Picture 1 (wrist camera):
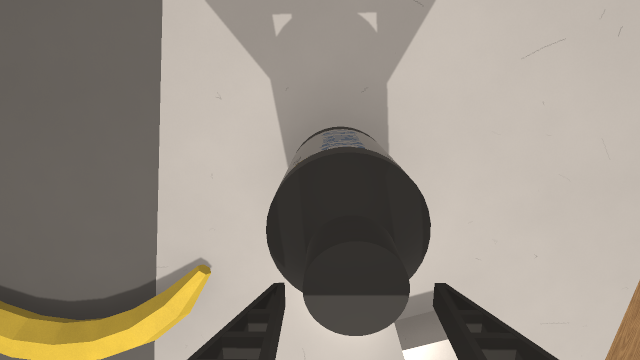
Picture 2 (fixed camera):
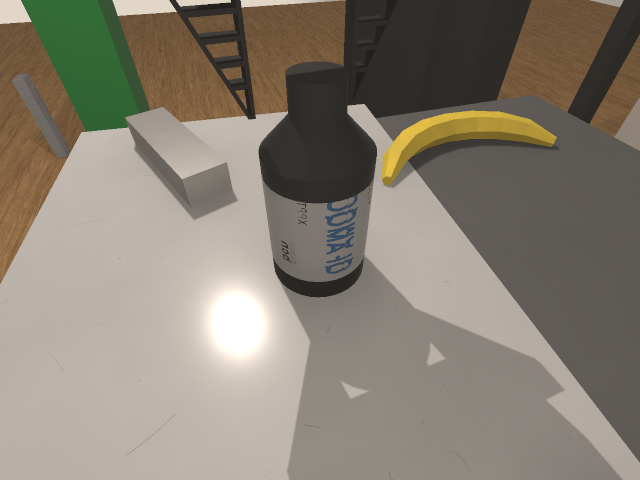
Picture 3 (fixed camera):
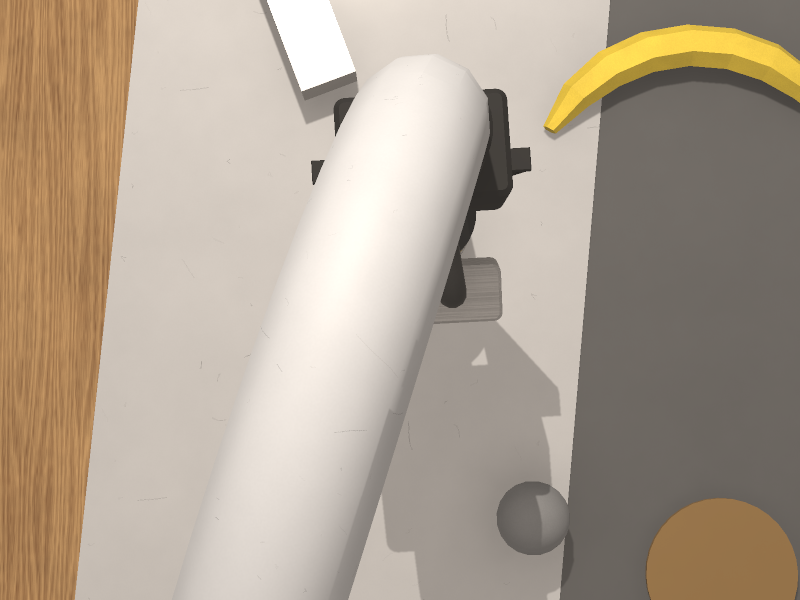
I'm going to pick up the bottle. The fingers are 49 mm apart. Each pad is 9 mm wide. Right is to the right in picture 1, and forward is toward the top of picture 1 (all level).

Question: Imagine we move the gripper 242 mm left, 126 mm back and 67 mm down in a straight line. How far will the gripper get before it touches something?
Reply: All the way
